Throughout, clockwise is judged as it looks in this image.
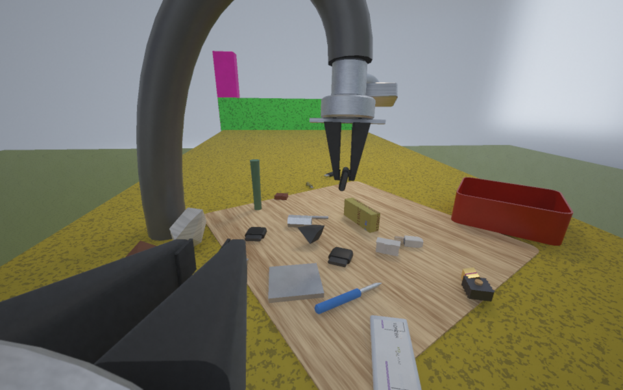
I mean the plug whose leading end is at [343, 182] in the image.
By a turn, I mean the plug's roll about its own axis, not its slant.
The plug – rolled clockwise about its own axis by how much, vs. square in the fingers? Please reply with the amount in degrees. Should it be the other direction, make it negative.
11
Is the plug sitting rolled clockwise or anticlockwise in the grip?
Clockwise
